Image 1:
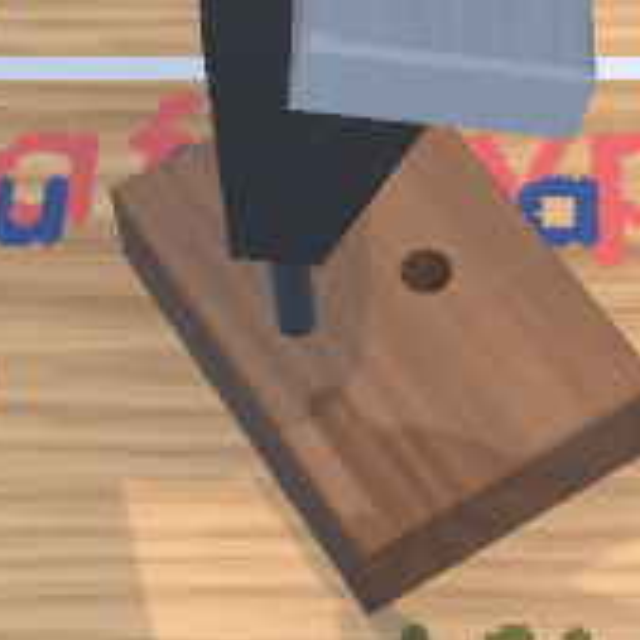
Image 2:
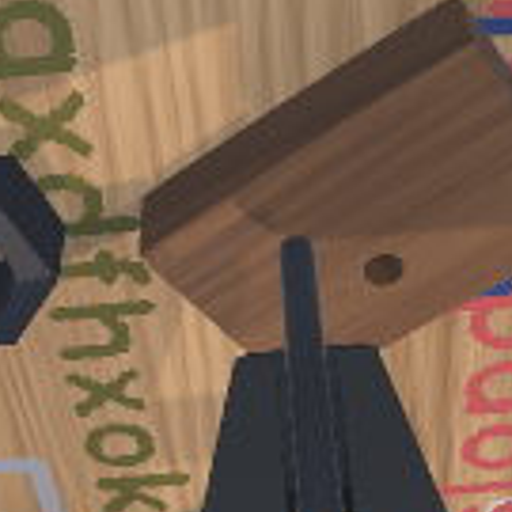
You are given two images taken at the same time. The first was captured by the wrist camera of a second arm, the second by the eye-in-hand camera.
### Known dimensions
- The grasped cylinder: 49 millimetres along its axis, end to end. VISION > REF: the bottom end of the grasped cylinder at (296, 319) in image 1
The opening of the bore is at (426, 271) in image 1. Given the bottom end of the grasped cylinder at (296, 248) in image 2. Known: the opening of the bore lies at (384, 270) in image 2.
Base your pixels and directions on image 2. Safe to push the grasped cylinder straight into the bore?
Not yet. Shift the grasped cylinder 12 mm right and 14 mm farther from the camera. Then push it straight in.
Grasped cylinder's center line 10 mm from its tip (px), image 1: (289, 267)
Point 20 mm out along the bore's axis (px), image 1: (422, 165)
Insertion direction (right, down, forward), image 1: [0.03, 0.59, 0.81]
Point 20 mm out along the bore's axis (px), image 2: (400, 367)
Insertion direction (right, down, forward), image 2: [-0.12, -0.70, 0.70]
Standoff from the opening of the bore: 10 mm
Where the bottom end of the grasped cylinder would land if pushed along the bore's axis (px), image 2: (292, 204)
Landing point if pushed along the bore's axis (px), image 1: (302, 367)
